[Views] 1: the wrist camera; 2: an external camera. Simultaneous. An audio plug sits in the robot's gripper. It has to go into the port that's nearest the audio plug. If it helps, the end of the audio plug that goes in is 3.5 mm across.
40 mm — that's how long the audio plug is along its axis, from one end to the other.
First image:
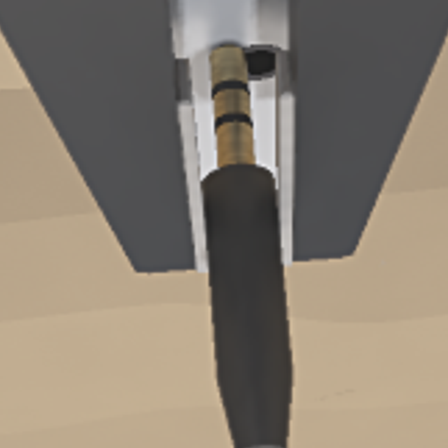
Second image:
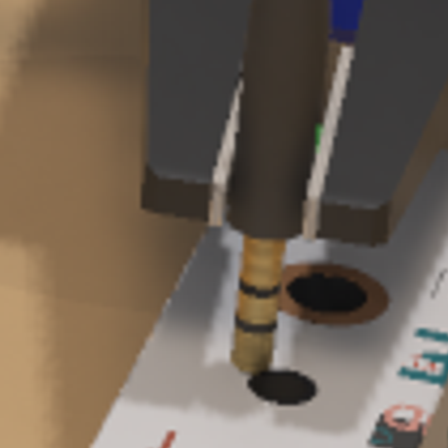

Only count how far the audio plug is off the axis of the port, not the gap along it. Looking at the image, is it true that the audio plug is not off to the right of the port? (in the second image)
Yes
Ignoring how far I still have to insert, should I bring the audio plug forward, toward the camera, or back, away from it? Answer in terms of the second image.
I should bring it forward.
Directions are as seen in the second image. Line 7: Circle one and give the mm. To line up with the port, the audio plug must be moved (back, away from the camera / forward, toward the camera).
Forward, toward the camera, 2.3 mm
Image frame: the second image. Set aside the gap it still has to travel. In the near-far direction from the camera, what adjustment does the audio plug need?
Move it nearer the camera.
